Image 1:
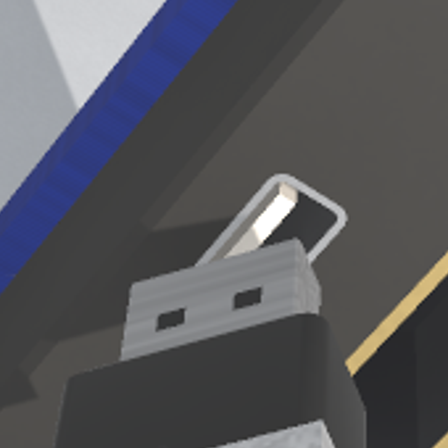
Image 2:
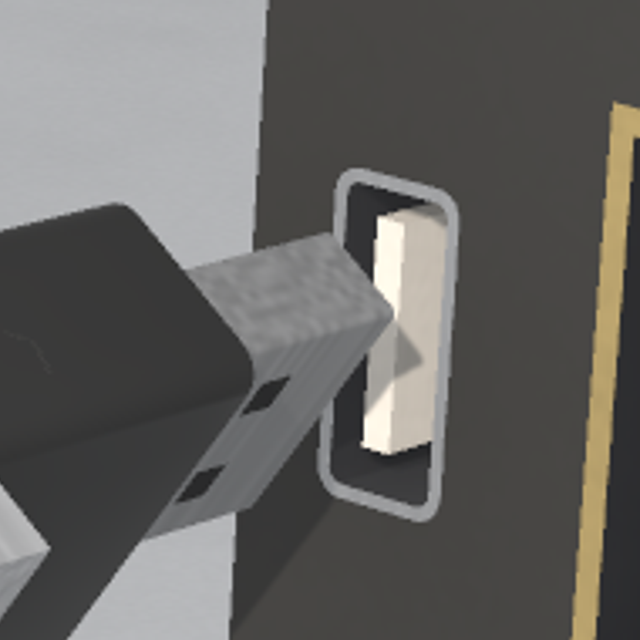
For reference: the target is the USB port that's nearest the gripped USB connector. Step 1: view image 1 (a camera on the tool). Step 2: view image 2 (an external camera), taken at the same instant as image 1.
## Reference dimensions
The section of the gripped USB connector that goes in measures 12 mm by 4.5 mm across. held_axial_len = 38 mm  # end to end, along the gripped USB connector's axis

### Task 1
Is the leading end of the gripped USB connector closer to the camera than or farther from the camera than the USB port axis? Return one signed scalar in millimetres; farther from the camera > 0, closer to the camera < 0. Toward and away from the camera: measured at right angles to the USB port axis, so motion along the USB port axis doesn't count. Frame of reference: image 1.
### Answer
0
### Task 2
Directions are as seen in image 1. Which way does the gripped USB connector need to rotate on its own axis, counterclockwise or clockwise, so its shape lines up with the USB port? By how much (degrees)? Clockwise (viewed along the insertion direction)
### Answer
35 degrees counterclockwise
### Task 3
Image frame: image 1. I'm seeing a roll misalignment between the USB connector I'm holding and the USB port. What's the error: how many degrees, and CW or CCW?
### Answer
35° CW
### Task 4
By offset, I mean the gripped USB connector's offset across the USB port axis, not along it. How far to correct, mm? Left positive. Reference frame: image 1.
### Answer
-2 mm
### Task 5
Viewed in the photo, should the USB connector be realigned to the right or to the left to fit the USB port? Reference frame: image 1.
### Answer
Right
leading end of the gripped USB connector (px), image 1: [225, 285]
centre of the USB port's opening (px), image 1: [257, 258]
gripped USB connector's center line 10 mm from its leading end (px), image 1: [217, 376]
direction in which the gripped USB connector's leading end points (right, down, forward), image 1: [0.01, -0.55, 0.84]
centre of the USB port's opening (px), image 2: [388, 344]
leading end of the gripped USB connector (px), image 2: [291, 370]
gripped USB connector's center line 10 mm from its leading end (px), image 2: [125, 418]
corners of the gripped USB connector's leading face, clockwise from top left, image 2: [331, 227], [401, 311], [251, 510], [185, 427]
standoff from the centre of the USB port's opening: 4 mm
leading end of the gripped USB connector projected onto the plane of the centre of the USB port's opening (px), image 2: [351, 353]
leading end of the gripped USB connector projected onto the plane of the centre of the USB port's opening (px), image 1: [228, 253]
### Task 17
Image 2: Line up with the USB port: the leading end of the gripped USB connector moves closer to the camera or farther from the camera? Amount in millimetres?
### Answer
2 mm closer
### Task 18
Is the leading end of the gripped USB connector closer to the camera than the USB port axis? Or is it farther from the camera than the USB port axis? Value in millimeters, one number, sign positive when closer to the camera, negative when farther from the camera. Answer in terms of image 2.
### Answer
-2
